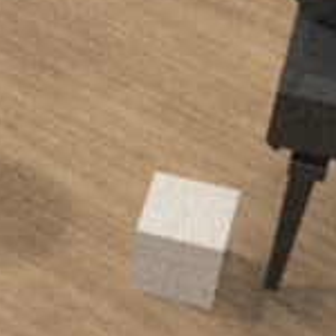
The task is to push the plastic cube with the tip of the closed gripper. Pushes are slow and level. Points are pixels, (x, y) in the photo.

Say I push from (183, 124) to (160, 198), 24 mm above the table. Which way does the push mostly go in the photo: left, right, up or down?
down

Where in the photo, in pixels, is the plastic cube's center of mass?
(183, 240)

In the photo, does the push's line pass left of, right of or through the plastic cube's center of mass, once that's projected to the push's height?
Left of it

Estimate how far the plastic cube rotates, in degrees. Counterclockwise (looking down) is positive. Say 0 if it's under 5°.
15
